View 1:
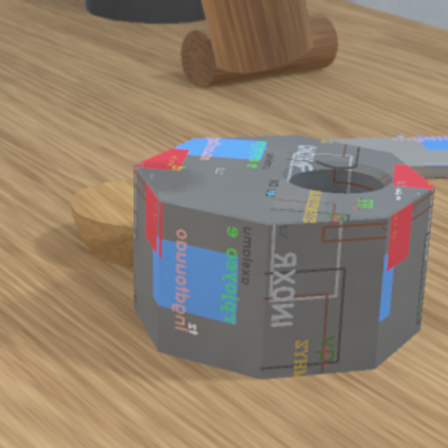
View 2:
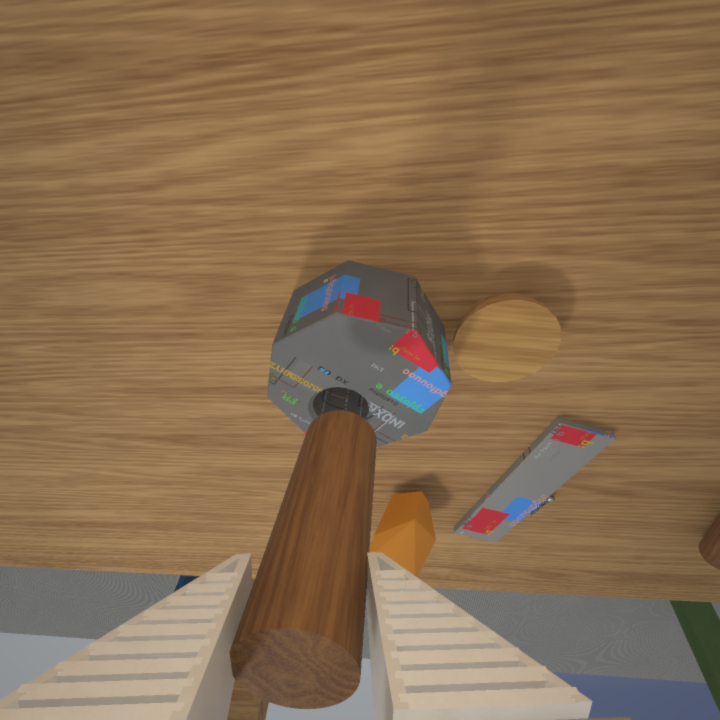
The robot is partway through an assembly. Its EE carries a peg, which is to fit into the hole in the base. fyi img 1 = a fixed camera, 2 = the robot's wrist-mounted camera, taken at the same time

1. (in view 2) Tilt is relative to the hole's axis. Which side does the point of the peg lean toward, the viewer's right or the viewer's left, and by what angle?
The viewer's right, 2°
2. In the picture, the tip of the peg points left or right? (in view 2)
right
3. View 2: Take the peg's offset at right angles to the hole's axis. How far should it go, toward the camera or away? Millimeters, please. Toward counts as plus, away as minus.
-22 mm
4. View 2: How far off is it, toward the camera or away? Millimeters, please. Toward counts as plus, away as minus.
+22 mm
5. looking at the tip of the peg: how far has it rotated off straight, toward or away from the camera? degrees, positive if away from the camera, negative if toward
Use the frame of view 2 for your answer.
+16°
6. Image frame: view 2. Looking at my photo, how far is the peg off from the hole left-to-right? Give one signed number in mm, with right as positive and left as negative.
+2 mm
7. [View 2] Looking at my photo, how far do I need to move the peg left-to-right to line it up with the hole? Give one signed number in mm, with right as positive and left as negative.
-2 mm
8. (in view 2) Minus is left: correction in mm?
-2 mm
